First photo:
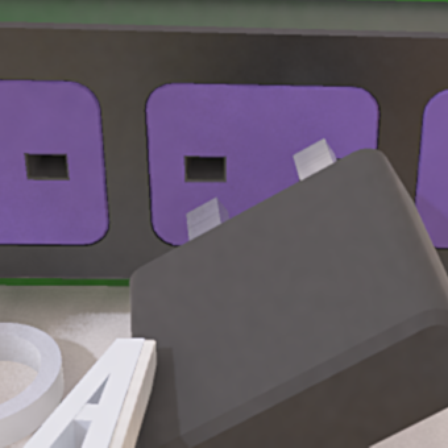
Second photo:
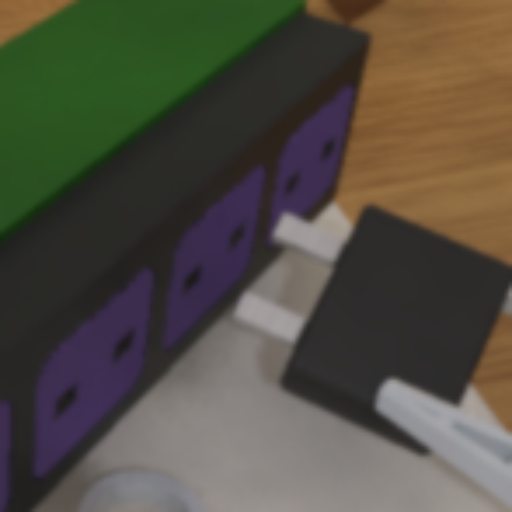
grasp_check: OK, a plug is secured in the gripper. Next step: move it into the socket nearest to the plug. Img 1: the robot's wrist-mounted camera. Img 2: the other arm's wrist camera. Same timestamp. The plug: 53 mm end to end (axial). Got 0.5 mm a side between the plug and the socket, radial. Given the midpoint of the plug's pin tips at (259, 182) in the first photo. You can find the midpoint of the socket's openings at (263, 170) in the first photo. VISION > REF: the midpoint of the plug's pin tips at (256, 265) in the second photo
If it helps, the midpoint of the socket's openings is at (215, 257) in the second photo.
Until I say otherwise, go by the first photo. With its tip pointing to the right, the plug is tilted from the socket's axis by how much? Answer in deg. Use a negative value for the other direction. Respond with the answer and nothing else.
-10
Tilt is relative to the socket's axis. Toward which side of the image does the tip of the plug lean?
Left
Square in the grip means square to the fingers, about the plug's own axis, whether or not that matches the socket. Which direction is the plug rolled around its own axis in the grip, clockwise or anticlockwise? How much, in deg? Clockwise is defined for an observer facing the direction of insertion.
29° anticlockwise
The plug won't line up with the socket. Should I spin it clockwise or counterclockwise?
Spin it 31° clockwise.
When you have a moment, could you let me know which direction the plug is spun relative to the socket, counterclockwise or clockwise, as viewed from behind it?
Counterclockwise
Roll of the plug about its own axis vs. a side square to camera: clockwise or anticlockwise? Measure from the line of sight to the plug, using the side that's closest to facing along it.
Anticlockwise
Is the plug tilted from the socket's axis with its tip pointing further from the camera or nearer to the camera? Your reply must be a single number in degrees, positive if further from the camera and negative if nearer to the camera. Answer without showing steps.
-9
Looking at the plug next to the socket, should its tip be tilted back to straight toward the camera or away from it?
Its tip should be tilted back away from the camera.
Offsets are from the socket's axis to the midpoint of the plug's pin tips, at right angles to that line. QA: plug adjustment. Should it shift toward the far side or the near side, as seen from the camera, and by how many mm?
Far side, 3.1 mm
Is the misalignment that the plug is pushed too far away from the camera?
No
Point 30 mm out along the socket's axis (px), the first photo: (258, 255)
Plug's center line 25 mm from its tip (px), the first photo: (282, 279)
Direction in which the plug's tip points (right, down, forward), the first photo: [-0.21, -0.56, 0.81]
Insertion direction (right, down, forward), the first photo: [-0.05, -0.42, 0.91]
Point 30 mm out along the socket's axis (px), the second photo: (329, 306)
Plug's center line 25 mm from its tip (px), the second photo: (356, 310)
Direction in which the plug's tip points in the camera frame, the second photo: [-0.88, -0.42, 0.22]
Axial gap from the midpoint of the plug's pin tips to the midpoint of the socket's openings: 10.8 mm
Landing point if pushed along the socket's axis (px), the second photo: (216, 247)
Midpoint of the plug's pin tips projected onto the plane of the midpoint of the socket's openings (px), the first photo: (261, 155)
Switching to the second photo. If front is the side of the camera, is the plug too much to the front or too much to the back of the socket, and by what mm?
Too much to the front, 2.2 mm.
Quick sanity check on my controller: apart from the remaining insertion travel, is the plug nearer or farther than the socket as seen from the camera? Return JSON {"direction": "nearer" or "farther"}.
{"direction": "nearer"}
